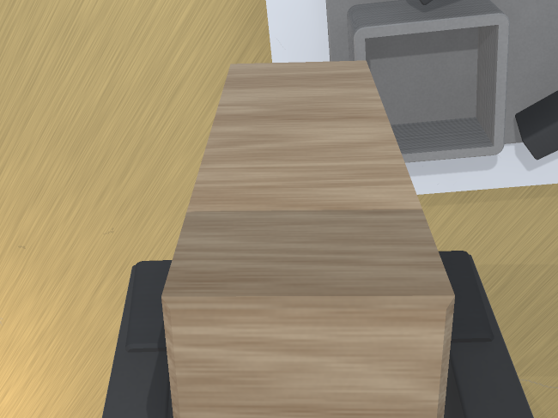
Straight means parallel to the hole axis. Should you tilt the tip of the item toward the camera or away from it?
toward

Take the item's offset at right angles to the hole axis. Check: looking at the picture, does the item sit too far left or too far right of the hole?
Too far left

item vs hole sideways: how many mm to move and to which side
39.2 mm, right

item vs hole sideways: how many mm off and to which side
39.2 mm, left

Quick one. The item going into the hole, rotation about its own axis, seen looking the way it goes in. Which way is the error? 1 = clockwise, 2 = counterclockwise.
1

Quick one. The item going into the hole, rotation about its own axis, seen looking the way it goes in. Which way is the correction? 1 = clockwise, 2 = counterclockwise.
2
